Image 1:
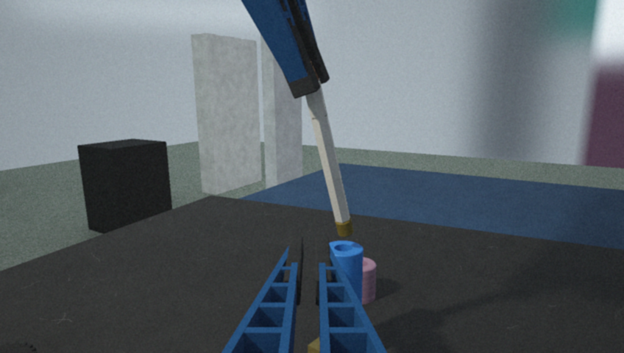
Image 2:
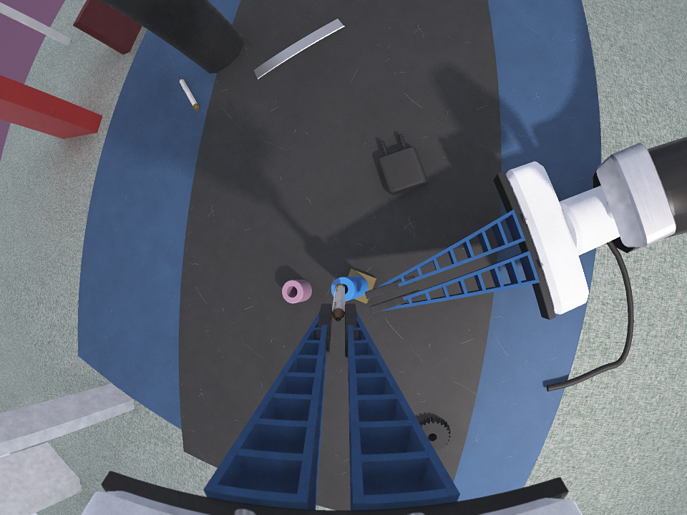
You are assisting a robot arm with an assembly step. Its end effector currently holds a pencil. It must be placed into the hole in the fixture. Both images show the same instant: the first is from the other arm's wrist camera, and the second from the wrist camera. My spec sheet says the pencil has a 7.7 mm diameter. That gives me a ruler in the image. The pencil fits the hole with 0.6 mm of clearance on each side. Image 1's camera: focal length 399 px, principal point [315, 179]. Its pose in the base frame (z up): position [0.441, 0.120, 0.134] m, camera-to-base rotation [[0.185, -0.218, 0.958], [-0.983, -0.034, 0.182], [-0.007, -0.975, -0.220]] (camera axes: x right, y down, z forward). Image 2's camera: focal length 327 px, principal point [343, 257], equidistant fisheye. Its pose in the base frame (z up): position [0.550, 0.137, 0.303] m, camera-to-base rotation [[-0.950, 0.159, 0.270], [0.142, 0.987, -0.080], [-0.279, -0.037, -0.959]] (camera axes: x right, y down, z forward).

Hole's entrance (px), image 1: [343, 247]
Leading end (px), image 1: [346, 233]
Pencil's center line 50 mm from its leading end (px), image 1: [324, 138]
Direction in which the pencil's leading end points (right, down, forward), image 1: [0.22, 0.88, 0.42]
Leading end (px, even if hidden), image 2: [339, 287]
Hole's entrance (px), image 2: [342, 289]
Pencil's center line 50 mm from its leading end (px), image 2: [338, 303]
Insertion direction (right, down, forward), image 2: [0.28, 0.04, 0.96]
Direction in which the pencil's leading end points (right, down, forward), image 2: [0.00, -0.09, 1.00]
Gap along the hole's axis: 7.5 mm
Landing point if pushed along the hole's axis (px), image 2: [342, 287]
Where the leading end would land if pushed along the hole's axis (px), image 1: [346, 248]
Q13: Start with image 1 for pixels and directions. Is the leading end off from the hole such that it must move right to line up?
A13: No
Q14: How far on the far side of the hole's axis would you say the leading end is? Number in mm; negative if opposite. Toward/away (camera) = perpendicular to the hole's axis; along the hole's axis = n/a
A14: -0.5
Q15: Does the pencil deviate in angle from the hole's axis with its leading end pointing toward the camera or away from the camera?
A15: Away
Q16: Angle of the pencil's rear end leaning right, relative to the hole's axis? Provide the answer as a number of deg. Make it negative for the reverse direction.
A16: -11
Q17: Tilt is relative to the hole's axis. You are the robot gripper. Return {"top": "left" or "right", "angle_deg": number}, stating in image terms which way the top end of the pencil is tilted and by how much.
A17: {"top": "left", "angle_deg": 11}
